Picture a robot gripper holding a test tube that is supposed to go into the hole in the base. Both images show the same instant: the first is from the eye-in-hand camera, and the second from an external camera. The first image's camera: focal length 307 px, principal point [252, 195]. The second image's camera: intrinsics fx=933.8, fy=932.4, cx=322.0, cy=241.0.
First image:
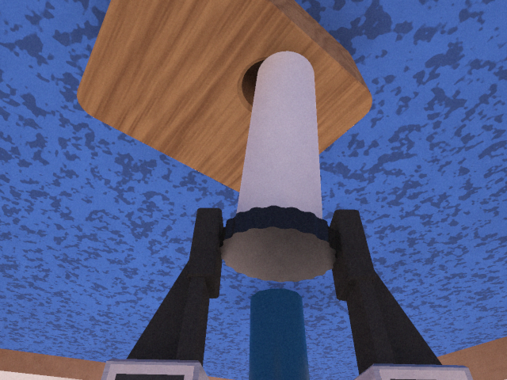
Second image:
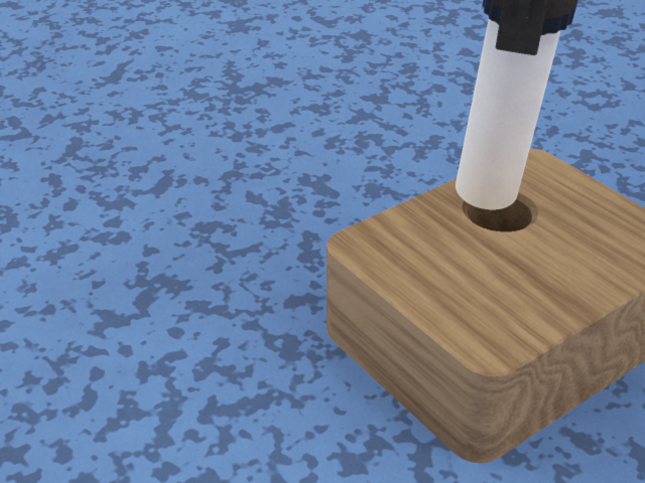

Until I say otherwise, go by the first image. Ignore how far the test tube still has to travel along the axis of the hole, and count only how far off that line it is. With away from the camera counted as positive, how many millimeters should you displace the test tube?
5.5 mm
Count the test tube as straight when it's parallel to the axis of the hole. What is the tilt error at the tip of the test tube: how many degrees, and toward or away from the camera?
4° toward the camera
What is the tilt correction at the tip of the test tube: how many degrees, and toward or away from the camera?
4° away from the camera
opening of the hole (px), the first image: [269, 88]
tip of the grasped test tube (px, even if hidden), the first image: [285, 77]
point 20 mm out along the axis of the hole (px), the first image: [271, 113]
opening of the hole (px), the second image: [500, 209]
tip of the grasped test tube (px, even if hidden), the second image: [486, 190]
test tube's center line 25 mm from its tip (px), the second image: [497, 139]
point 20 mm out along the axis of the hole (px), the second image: [506, 165]
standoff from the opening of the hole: 3.0 mm
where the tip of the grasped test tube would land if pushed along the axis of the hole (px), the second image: [485, 197]
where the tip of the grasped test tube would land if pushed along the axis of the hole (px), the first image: [284, 74]
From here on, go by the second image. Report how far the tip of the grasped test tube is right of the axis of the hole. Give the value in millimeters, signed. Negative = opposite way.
-6.2
